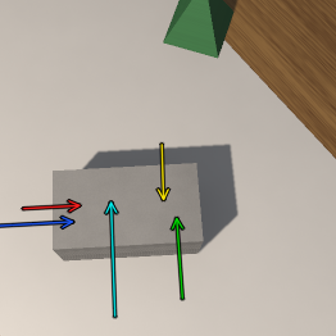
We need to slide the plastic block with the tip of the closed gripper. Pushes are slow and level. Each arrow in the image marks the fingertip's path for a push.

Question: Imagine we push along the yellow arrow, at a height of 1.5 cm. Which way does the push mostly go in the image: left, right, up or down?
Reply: down

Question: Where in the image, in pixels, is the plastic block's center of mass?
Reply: [127, 213]

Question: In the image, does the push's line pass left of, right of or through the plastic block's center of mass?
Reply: Right of it

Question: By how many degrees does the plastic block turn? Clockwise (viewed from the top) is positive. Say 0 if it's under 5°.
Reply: 20
